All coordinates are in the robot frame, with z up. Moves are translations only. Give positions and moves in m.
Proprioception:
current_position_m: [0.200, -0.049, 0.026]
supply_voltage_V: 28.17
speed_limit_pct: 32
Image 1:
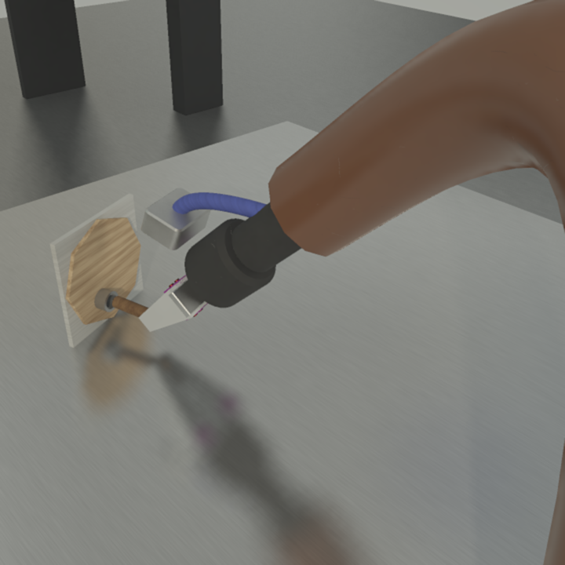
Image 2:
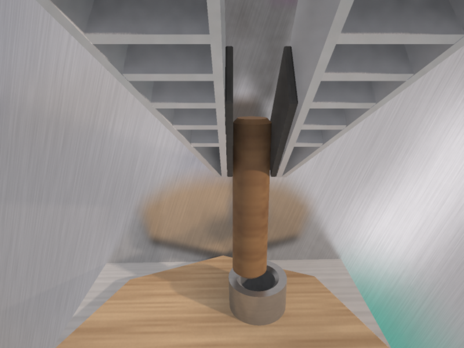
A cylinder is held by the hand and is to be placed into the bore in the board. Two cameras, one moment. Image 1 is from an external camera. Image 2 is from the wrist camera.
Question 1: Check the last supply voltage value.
28.17 V
